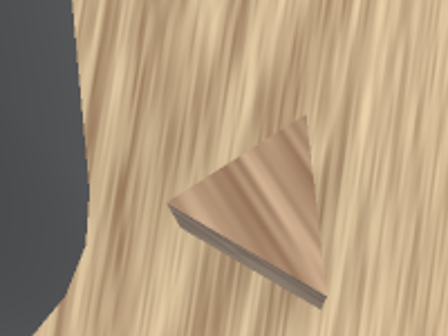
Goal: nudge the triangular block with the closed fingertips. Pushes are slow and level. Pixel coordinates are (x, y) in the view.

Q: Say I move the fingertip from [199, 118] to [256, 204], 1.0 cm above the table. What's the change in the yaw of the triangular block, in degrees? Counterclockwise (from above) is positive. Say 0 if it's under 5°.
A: 0
